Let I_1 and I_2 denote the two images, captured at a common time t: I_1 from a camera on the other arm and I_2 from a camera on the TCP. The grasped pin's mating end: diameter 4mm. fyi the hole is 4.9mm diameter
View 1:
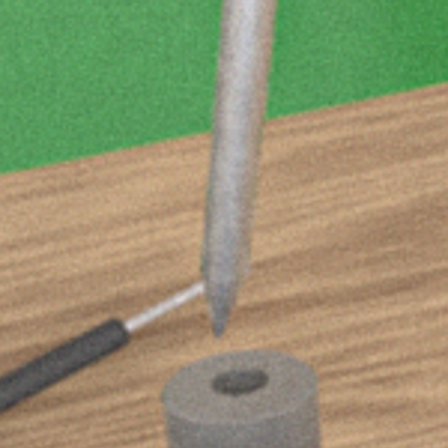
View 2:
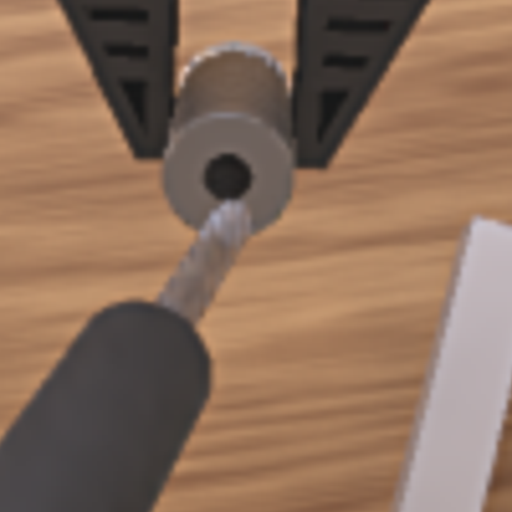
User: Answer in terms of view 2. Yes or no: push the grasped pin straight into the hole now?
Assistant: No. Tilt the grasped pin's rear end 10° right, pivoting on its tip. Move the grasped pin 1.7 mm left and 1.5 mm closer to the camera. Then push it straight in.
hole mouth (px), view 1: (240, 381)
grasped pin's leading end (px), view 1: (218, 337)
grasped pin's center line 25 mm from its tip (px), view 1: (246, 40)
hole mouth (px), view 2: (227, 177)
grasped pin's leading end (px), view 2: (243, 204)
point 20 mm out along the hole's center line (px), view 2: (221, 243)
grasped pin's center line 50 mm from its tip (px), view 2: (109, 423)
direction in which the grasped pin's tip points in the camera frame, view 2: [0.23, -0.19, 0.95]
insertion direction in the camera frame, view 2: [0.07, -0.19, 0.98]
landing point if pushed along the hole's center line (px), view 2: (244, 193)
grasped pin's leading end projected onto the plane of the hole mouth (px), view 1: (221, 374)
